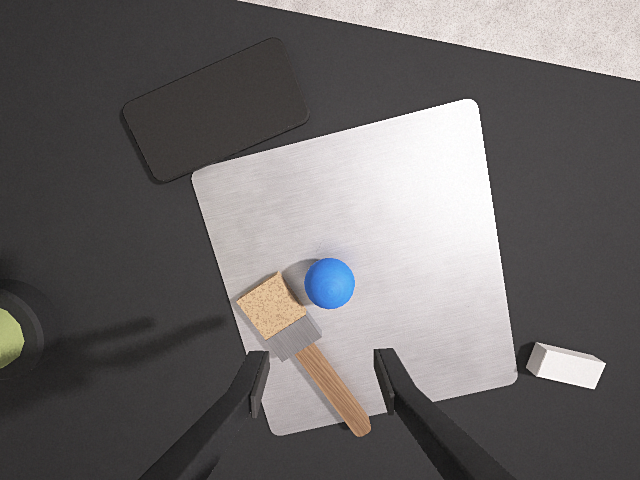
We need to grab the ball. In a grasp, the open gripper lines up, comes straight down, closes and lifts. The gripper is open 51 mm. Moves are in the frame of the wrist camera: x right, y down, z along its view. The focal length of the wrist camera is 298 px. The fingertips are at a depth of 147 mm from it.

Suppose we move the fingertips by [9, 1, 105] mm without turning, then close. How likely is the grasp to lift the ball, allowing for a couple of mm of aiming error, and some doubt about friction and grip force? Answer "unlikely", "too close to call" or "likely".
unlikely
